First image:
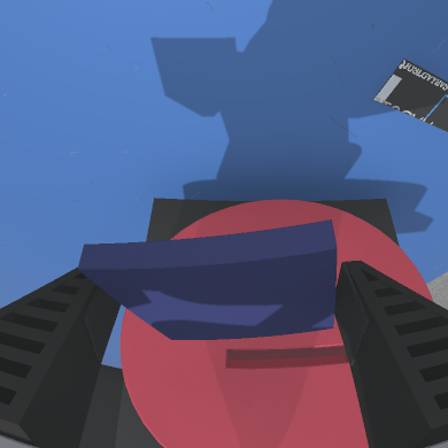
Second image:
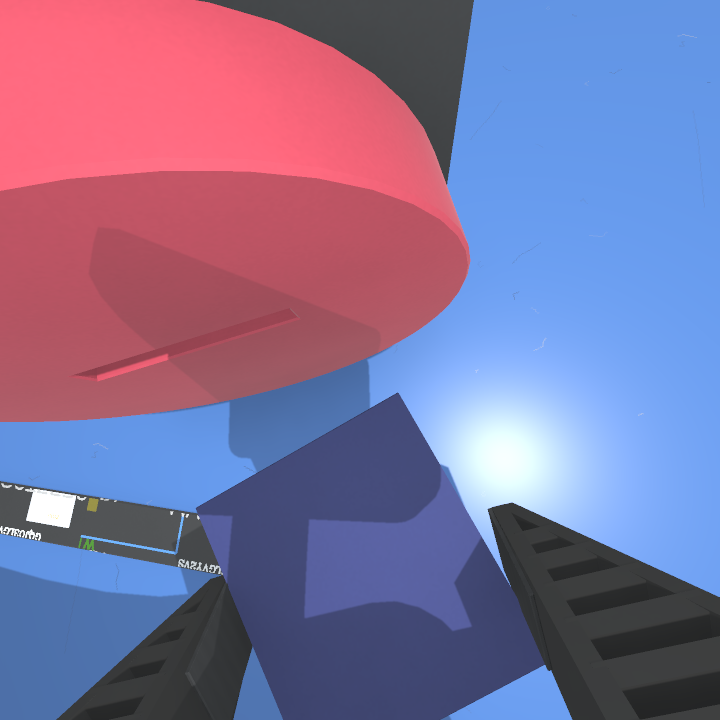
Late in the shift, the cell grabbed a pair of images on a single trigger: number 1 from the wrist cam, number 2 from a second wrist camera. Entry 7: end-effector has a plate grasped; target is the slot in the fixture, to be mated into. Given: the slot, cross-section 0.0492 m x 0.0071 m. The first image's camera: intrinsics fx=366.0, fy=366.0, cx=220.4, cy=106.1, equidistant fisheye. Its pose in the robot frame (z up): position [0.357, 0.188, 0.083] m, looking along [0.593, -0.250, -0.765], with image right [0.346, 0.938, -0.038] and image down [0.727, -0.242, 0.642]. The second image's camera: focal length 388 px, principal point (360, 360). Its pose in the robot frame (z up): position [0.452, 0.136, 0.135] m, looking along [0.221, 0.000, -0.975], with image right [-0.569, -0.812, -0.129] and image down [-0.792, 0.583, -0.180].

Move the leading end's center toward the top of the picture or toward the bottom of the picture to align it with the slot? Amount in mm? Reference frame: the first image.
down, 4.8 mm
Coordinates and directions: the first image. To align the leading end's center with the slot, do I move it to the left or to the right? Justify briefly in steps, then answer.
Leading end at (250, 329), slot at (296, 357)
Gap along the axis ≈ 27.6 mm
Pushed straight in, it lands at (245, 348)
Its miss has a component of 50.1 px to the left
Scale that way ≈ 2.8 px/mm
Offset = 50.1 / 2.8 = 17.9 mm
Answer: right
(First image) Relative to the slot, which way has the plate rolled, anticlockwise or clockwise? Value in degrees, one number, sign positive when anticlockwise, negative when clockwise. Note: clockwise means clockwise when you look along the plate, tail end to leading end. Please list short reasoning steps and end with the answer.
Across its leading end, its midline runs from (172, 331) to (332, 319)
Matched to the slot, that would run from (172, 330) to (332, 320)
So it's rolled about 1° anticlockwise
Answer: 1
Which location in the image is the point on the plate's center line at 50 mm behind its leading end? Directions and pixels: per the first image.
(199, 257)
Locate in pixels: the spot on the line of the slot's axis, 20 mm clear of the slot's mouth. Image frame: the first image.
(307, 345)
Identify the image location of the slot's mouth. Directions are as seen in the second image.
(187, 347)
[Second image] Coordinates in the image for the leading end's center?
(299, 449)
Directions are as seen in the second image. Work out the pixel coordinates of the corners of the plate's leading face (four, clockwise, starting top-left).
(195, 507), (398, 392), (399, 394), (209, 502)
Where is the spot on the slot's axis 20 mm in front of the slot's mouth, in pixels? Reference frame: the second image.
(203, 437)
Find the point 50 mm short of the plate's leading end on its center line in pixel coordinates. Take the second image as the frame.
(422, 698)
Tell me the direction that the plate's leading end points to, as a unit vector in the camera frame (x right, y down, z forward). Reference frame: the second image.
[-0.48, -0.85, 0.22]
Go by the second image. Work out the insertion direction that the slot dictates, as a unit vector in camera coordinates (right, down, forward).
[-0.26, -0.94, 0.21]
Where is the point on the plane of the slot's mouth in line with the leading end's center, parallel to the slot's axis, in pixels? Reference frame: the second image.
(271, 328)
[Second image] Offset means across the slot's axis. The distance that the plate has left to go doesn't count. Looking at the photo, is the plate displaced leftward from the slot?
No
